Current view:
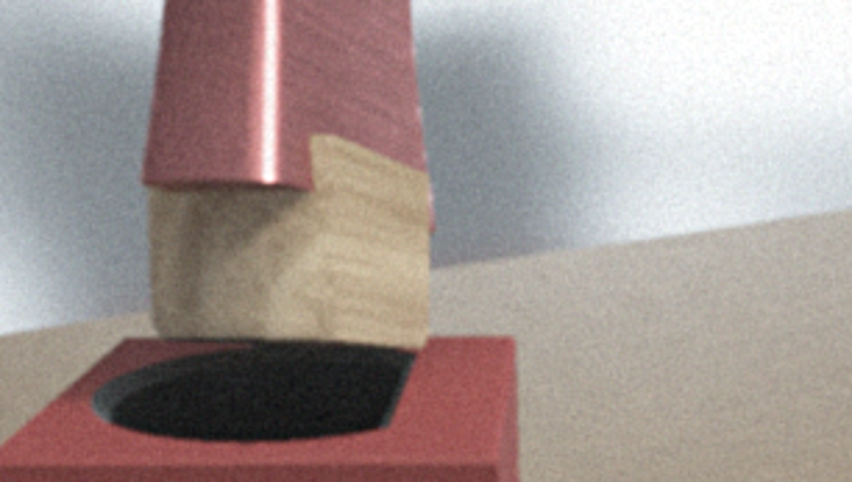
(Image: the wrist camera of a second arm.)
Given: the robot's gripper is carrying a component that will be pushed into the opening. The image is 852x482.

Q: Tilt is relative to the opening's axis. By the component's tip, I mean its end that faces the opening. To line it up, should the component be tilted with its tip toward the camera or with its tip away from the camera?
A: Tilt it 15° with its tip away from the camera.

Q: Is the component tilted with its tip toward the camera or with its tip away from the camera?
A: It's tilted 15° with its tip toward the camera.

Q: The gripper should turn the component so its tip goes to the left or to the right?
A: So the tip goes to the right.

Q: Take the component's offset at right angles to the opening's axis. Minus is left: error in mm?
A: 1.6 mm

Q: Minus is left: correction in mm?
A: -1.6 mm

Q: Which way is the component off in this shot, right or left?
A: It's off to the right.

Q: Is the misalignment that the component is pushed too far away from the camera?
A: Yes

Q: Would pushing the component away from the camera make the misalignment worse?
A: Yes

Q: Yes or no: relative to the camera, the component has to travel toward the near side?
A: Yes
